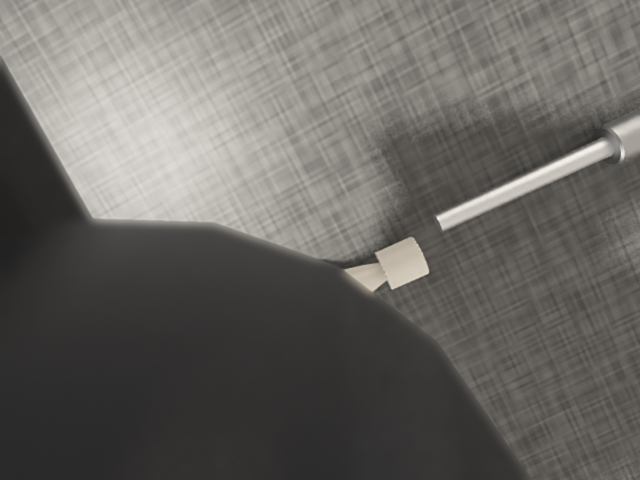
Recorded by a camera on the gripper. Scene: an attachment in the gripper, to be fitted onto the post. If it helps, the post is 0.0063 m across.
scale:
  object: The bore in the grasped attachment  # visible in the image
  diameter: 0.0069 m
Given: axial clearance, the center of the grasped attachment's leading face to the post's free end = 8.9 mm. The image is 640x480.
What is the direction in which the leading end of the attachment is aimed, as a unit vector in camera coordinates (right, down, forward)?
[0.91, -0.42, -0.07]
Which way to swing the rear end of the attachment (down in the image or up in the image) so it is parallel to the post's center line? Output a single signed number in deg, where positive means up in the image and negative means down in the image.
0
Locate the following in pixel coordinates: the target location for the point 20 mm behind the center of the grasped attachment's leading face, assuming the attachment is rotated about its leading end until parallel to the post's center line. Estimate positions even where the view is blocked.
(363, 280)
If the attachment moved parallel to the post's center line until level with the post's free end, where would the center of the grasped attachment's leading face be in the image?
(445, 243)
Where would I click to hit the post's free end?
(437, 223)
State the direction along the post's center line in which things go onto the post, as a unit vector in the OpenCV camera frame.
[0.91, -0.42, -0.08]
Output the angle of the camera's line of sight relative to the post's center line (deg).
79°
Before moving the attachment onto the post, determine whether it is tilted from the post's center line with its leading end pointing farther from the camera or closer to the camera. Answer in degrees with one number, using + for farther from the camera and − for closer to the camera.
0
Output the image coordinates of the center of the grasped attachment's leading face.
(420, 254)
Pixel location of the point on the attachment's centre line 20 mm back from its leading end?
(363, 280)
